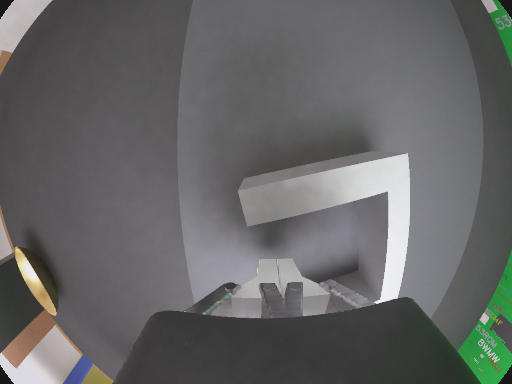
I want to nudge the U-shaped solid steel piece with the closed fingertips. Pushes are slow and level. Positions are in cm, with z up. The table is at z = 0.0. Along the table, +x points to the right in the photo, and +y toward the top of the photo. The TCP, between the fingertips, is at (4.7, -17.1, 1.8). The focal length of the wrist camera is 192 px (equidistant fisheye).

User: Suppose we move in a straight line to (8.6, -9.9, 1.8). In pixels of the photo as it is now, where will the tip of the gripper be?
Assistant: (358, 137)

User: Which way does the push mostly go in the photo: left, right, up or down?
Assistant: up

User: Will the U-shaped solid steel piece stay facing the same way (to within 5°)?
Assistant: No.
